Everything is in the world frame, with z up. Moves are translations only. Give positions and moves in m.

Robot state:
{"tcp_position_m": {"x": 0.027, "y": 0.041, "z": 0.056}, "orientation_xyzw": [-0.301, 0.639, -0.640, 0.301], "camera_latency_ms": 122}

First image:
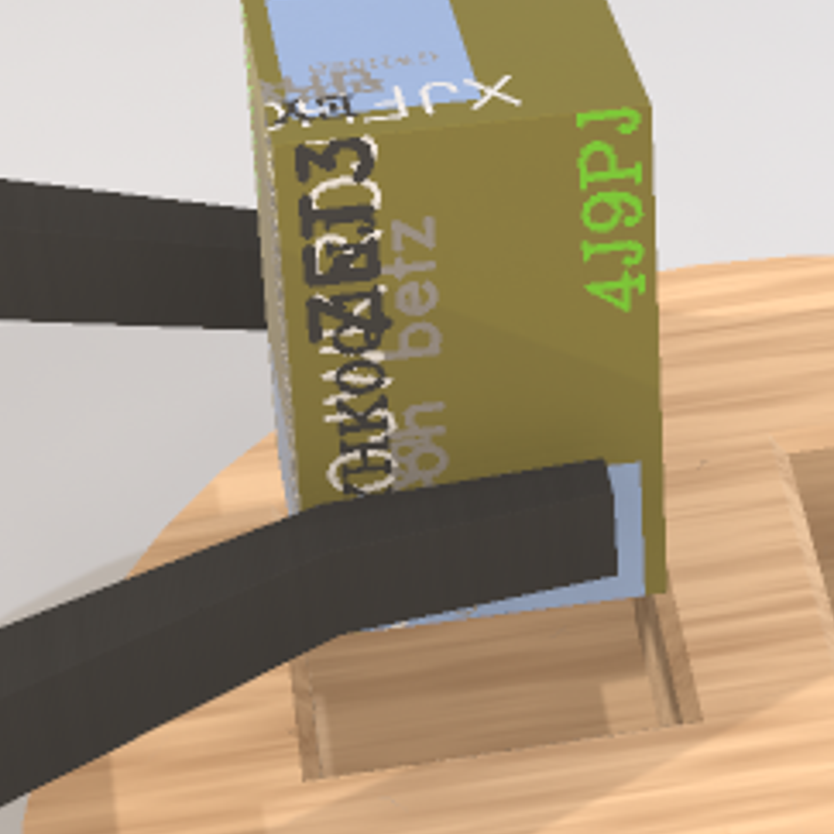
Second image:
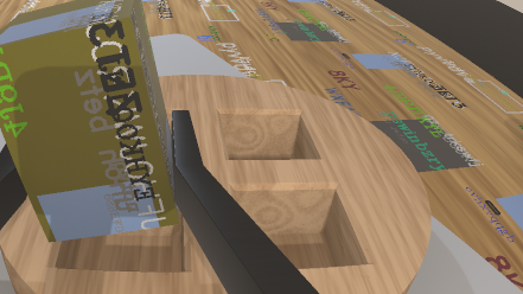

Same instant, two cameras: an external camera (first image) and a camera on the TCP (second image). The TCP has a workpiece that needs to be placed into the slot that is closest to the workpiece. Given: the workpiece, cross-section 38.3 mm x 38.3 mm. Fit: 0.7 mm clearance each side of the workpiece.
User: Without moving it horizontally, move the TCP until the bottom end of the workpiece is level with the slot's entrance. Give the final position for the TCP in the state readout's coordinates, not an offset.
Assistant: {"x": 0.027, "y": 0.041, "z": 0.044}
